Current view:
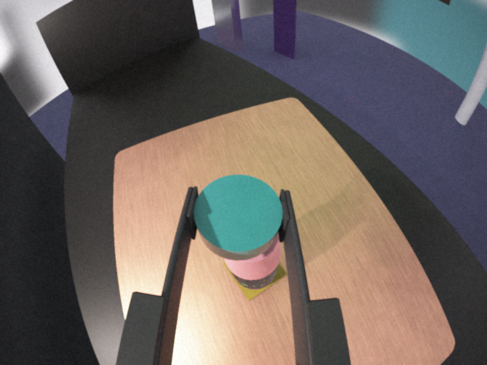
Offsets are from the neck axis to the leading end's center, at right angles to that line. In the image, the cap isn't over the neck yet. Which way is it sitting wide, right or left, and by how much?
Left, 5.9 mm
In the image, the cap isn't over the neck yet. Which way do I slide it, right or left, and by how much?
Right, 5.9 mm
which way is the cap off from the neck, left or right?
left
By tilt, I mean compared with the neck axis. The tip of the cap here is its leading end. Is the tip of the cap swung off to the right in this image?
No.
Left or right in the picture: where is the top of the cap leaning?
Right
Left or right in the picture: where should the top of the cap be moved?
Left
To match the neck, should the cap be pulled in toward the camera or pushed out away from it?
Pushed out
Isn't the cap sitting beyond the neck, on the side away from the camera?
No
